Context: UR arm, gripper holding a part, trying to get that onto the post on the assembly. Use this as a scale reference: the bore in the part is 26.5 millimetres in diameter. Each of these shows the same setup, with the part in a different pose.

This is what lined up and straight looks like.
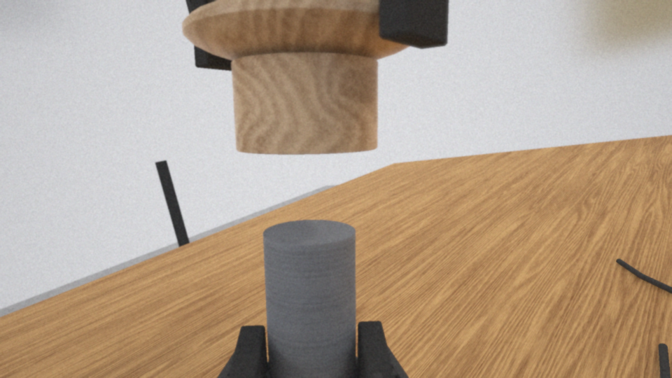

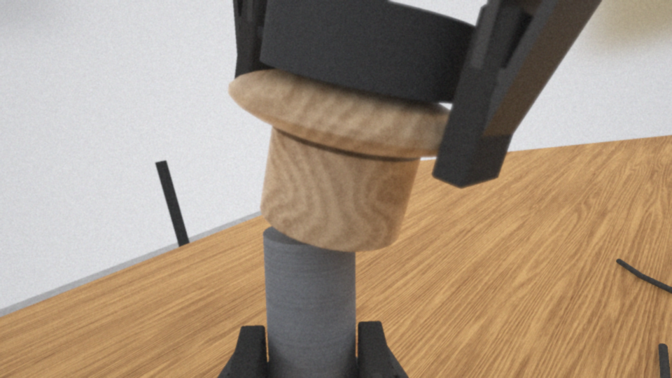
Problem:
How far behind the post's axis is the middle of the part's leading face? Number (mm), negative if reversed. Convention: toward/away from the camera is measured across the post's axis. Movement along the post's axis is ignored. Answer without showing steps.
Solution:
-4

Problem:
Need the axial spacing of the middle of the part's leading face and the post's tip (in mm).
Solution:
5 mm

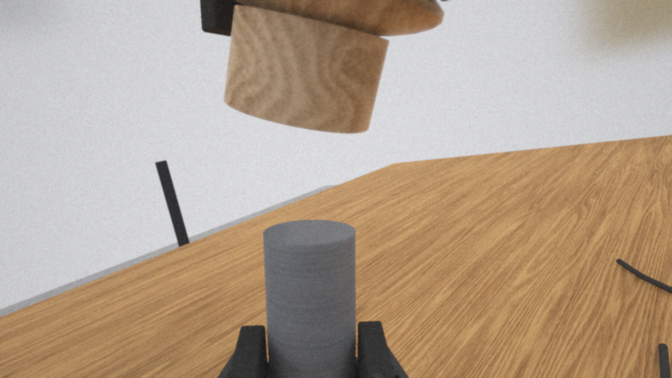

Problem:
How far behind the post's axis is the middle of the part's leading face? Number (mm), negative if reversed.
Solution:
-2

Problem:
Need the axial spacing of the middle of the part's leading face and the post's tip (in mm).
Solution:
31 mm

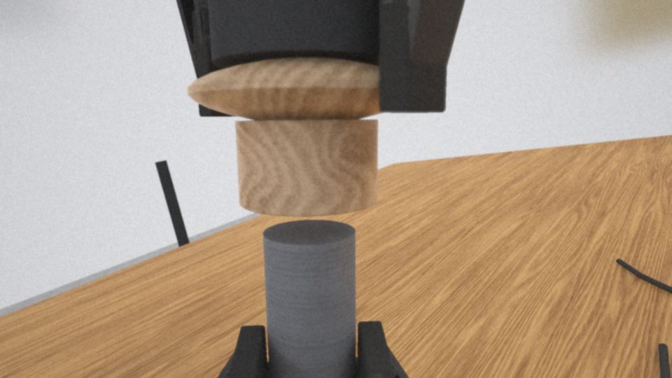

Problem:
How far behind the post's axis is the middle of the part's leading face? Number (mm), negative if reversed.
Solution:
0

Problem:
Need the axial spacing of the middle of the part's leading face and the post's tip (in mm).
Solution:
8 mm

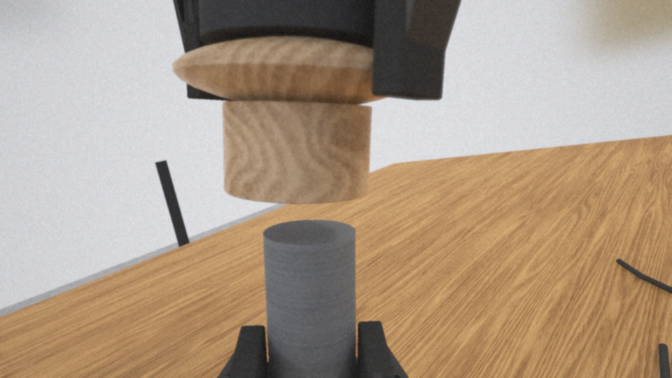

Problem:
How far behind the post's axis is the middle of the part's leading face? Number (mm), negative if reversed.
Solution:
-4

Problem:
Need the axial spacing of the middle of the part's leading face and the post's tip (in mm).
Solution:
12 mm

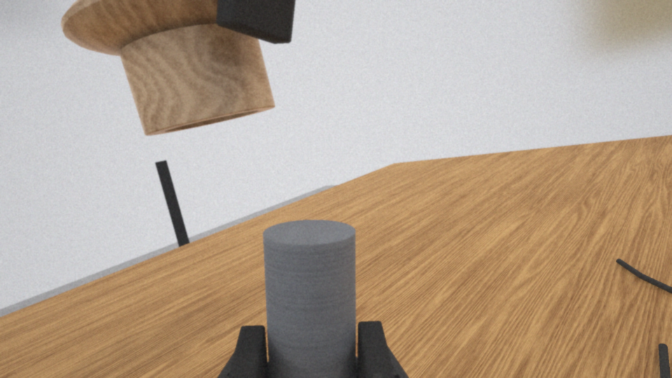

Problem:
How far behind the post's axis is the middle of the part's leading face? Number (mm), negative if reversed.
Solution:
+15

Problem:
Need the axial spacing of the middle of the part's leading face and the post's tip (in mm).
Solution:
30 mm
